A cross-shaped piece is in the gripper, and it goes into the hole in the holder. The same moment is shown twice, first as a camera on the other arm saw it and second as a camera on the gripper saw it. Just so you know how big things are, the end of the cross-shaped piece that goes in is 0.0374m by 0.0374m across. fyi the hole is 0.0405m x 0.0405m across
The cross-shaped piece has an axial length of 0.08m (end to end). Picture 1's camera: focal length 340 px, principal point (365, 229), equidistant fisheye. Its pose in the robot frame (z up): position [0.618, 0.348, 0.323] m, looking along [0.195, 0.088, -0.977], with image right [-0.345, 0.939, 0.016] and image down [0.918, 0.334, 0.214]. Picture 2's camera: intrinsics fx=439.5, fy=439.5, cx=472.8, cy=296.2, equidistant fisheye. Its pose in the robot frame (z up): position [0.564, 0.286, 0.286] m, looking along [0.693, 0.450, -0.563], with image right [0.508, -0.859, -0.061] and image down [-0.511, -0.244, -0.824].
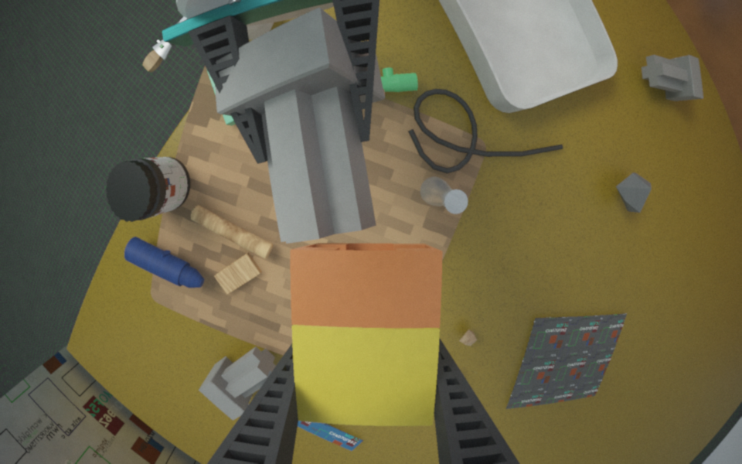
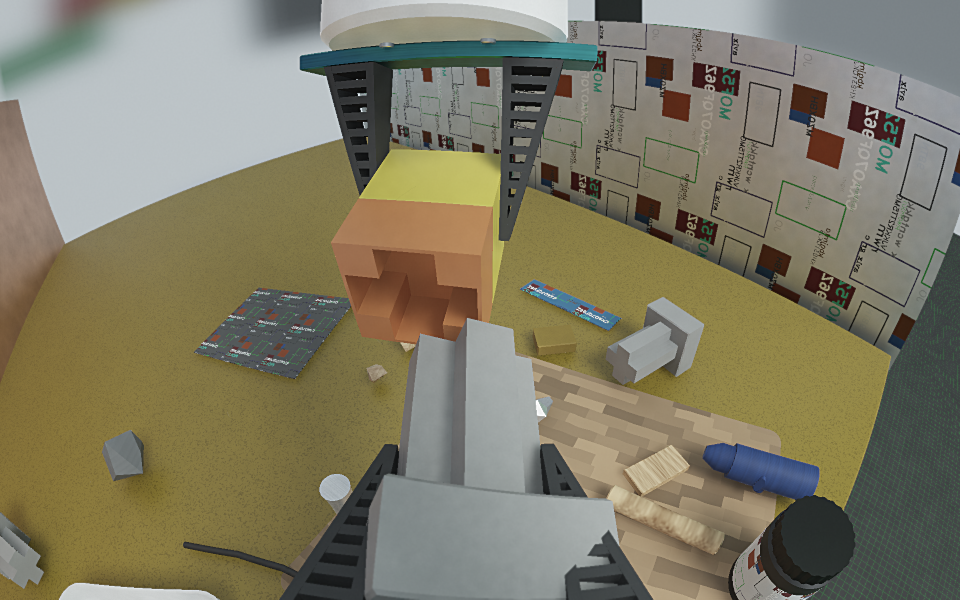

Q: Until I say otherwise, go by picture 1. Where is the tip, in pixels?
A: (327, 233)
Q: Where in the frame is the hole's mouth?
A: (368, 246)
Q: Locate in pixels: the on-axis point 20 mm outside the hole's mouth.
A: (369, 187)
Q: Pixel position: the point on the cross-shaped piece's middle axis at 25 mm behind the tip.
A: (317, 173)
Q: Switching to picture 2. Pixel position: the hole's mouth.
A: (411, 302)
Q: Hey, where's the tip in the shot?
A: (470, 360)
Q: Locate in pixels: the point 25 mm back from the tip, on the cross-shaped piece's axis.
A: (469, 426)
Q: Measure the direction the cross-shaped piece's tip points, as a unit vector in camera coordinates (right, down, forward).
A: [0.00, -0.68, 0.73]
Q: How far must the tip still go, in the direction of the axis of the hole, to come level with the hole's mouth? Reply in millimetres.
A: 3.6 mm
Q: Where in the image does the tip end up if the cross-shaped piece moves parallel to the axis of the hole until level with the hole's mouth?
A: (471, 351)
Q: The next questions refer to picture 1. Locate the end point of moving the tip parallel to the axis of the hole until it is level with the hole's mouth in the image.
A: (327, 242)
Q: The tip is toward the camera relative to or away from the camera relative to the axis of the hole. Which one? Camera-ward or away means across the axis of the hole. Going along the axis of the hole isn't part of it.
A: Away
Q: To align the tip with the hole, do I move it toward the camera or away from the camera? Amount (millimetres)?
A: Toward, 23.4 mm
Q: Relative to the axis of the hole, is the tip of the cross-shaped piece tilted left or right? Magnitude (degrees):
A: Right, 10 deg
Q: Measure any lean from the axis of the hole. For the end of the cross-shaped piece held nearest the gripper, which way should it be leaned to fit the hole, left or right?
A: right
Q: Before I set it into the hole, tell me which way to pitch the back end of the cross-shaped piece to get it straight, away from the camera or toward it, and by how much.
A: Away from the camera by 3°
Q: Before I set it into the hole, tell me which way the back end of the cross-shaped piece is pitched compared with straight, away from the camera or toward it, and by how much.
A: Toward the camera by 3°
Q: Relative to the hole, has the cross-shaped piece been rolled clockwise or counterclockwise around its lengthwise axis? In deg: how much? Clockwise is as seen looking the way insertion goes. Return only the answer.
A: Clockwise, 21 deg
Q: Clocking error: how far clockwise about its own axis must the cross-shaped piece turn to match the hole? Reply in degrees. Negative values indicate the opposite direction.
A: -21
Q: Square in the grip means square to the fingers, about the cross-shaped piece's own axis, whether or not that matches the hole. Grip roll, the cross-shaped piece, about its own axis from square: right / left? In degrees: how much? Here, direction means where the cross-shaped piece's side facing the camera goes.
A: Left, 20 deg
